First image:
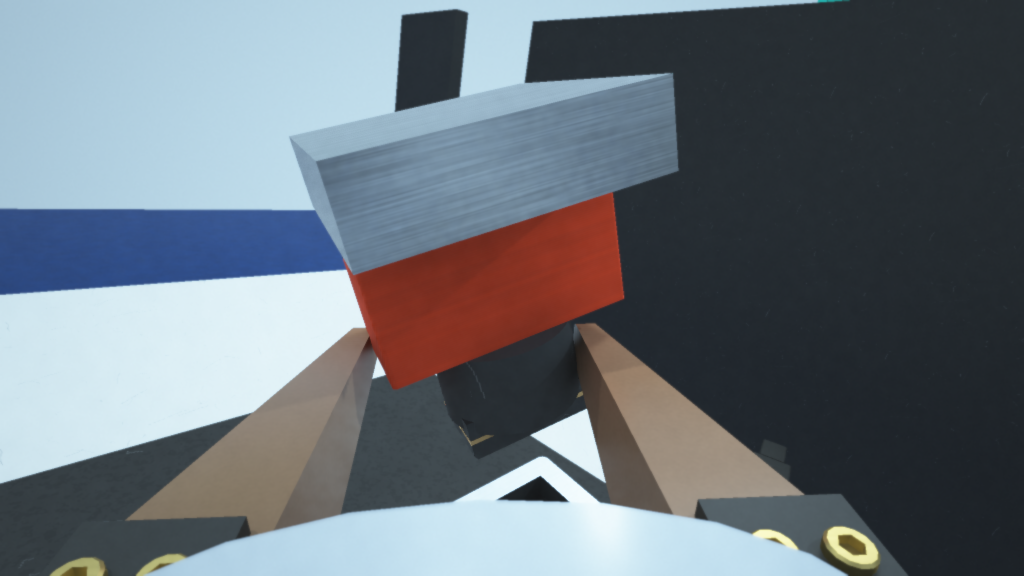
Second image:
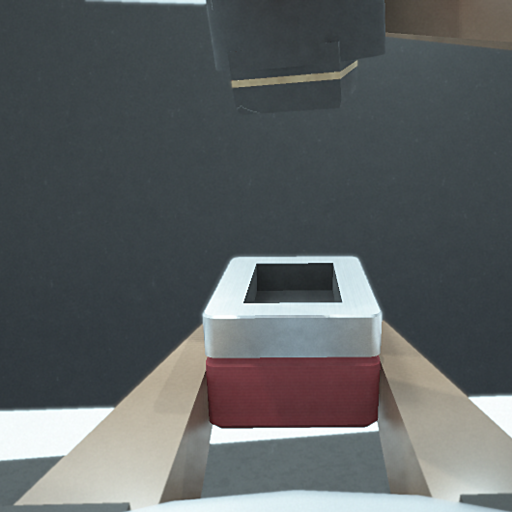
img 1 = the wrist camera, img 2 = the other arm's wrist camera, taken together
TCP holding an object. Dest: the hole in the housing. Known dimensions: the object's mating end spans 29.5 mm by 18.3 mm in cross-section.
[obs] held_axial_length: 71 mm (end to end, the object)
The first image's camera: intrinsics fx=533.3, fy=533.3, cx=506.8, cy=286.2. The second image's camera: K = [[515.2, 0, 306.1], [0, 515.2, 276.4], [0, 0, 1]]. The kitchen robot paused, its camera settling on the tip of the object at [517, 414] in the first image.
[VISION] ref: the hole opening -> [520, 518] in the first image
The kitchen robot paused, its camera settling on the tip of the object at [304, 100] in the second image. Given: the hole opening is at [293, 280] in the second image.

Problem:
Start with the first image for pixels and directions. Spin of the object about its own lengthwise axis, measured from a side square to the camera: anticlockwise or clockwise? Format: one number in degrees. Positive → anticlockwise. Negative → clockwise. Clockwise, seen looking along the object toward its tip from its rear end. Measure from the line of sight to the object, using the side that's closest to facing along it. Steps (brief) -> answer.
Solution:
Across its tip, its midline runs from [464, 438] to [567, 391]
Square to the camera, that would run from [461, 427] to [574, 401]
So it's rolled about 18° anticlockwise
Final answer: 18
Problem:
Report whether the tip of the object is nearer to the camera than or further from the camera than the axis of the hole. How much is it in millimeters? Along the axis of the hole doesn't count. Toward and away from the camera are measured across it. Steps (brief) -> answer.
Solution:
The first image: tip at [517, 414], hole at [520, 518]
The second image: tip at [304, 100], hole at [293, 280]
Let g be the gap along the axis, d the offset away from the first image's camera, and s the offset to the right in the first image
s ≈ -0.7 mm
In the first image it looks 23.1 mm out along the axis: 0.69 g + 0.72 d = 23.1
In the second image it looks 34.8 mm out along the axis: 0.96 g + 0.18 d + 0.22 s = 34.8
Solving: g = 37.1 mm, d = -3.4 mm
Final answer: 3.4 mm nearer
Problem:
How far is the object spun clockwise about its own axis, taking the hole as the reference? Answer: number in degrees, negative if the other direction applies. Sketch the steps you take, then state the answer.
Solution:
Across its tip, its midline runs from [464, 438] to [567, 391]
Matched to the hole, that would run from [470, 444] to [561, 387]
So it's rolled about 11° clockwise
Final answer: 11
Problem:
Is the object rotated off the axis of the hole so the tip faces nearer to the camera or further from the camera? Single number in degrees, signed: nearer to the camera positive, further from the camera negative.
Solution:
-1
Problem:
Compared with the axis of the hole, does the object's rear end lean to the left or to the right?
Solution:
left
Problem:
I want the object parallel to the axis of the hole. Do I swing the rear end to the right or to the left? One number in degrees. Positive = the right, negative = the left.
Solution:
10
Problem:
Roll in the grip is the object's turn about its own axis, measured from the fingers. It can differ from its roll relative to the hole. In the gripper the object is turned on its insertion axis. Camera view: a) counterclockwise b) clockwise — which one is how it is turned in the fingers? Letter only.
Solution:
a
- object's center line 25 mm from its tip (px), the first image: [498, 324]
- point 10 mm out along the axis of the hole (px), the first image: [520, 490]
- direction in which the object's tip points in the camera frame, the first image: [0.18, 0.90, 0.40]
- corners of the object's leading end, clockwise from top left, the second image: [240, 115], [277, 95], [355, 89], [339, 108]
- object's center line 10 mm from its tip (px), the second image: [299, 44]
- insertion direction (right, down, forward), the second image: [0.00, 0.96, 0.28]
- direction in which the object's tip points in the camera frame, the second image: [0.09, 0.90, 0.42]
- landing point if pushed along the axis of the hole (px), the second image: [305, 284]
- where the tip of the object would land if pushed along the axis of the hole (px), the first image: [517, 528]
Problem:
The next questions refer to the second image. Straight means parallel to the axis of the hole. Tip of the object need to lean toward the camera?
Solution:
Yes
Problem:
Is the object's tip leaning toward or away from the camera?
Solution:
It's leaning away from the camera.
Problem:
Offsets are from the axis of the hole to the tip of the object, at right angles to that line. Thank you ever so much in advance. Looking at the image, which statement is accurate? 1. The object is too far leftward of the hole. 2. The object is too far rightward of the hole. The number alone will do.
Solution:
2
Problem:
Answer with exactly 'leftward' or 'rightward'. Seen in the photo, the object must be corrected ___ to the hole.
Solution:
leftward
